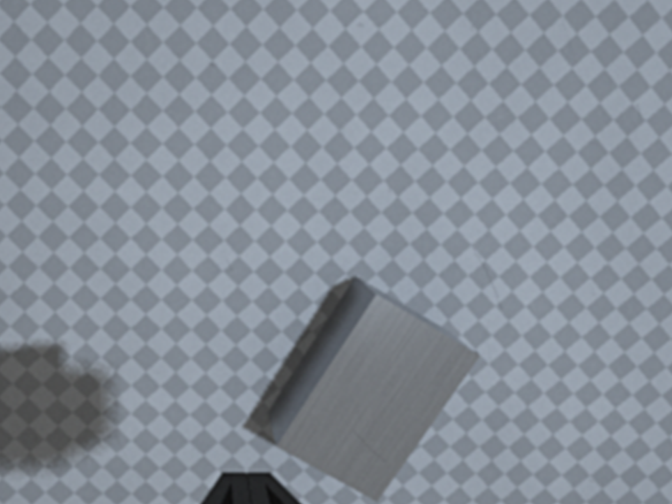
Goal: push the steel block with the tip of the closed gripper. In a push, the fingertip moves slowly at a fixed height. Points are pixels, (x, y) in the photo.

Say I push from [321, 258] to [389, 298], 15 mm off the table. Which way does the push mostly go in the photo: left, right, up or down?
right

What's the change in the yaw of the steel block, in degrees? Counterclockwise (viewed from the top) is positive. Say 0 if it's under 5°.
-26
